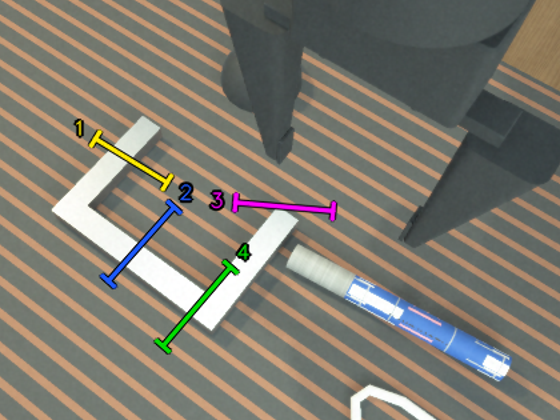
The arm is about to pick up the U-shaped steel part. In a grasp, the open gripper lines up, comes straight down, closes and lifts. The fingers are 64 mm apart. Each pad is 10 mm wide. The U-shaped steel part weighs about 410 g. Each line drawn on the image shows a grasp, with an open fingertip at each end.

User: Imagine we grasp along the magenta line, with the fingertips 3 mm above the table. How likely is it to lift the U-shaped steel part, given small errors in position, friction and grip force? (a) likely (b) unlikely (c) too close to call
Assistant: b
